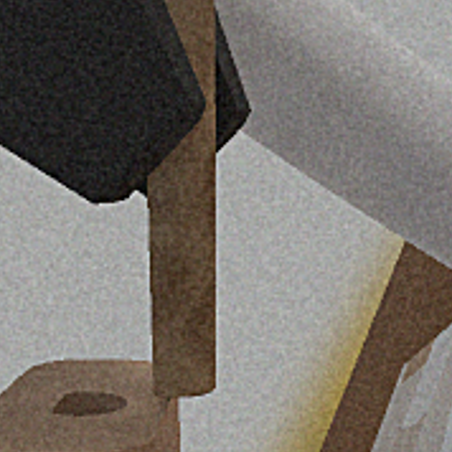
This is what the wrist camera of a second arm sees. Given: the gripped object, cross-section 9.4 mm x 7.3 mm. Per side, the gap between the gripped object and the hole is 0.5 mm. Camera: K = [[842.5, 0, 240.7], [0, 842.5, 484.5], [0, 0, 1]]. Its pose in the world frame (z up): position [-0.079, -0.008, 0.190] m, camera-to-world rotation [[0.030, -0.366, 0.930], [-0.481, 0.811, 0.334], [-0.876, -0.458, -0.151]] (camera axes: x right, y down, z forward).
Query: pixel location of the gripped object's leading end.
[177, 388]
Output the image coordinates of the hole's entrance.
[84, 403]
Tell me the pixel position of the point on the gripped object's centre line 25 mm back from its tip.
[173, 167]
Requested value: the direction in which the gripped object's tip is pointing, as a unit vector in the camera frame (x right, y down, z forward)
[-0.01, 0.94, 0.35]
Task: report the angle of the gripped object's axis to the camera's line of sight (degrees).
76°
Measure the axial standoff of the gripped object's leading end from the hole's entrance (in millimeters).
1 mm
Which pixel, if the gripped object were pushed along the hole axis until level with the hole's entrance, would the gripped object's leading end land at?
[177, 400]
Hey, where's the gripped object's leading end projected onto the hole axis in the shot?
[83, 391]
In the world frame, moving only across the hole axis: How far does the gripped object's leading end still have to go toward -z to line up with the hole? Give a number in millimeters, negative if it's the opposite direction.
-10
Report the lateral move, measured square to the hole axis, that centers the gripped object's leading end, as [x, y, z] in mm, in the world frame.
[-2.4, 5.0, 9.6]
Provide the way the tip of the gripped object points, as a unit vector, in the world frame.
[-0.02, 0.88, -0.48]
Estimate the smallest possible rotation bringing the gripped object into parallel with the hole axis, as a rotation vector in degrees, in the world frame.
[1, 0, -1]
